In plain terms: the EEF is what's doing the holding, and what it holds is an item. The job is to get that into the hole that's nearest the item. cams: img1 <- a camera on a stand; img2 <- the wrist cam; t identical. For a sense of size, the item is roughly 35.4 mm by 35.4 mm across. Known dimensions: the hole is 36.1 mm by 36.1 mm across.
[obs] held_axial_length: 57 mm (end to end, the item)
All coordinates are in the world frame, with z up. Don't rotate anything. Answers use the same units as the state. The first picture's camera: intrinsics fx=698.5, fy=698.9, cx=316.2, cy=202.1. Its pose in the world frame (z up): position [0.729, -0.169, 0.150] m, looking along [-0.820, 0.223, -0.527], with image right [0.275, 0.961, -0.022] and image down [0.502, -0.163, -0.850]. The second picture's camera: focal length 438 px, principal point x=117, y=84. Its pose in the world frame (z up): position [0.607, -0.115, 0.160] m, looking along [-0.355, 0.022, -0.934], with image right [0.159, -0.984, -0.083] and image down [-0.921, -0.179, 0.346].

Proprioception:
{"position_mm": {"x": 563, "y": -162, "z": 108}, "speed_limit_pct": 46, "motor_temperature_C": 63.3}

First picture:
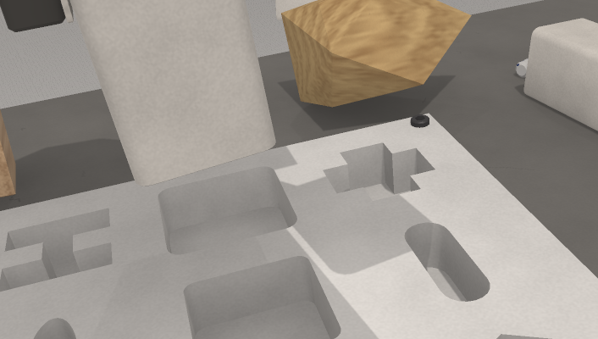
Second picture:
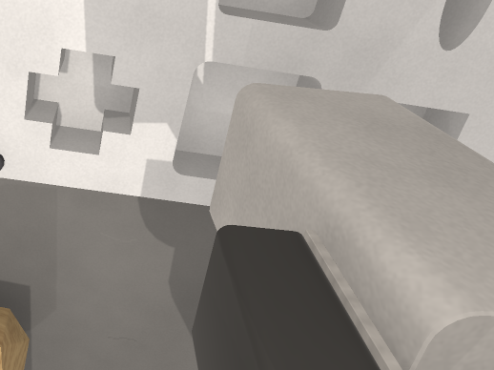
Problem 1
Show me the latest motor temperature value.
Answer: 63.3 C
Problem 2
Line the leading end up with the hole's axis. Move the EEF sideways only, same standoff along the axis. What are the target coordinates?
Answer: {"x": 557, "y": -158, "z": 108}
